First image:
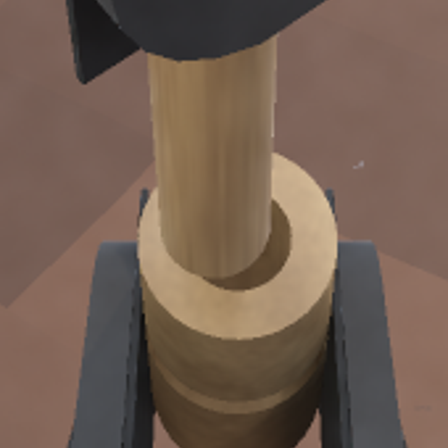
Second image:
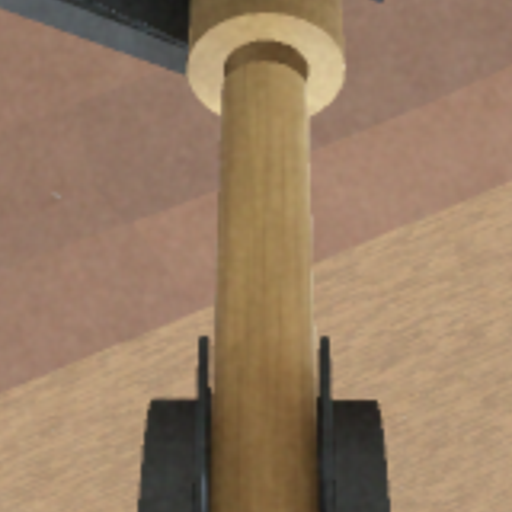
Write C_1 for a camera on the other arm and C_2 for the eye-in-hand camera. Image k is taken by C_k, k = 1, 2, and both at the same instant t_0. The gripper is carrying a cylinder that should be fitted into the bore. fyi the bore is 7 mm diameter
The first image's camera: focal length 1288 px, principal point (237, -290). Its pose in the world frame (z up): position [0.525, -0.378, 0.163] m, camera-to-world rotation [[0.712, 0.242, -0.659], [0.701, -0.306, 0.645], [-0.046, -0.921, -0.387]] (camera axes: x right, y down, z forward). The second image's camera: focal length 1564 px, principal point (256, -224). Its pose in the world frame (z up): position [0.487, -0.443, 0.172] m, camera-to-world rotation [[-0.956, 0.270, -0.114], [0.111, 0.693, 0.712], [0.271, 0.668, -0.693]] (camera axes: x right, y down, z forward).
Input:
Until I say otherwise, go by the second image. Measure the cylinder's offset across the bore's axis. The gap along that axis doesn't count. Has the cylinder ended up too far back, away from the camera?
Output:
No
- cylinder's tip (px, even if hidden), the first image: (215, 227)
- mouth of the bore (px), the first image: (237, 237)
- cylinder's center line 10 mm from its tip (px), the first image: (213, 141)
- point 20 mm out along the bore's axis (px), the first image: (238, 59)
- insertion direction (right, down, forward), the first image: [0.00, 0.75, 0.66]
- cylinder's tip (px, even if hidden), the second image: (264, 87)
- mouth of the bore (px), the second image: (266, 71)
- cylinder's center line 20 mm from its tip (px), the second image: (264, 300)
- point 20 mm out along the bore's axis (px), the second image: (266, 273)
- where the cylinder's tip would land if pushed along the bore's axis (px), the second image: (264, 54)
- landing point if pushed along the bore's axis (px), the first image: (215, 256)
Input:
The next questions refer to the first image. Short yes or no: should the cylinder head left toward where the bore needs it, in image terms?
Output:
No
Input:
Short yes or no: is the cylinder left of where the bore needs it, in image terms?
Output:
Yes
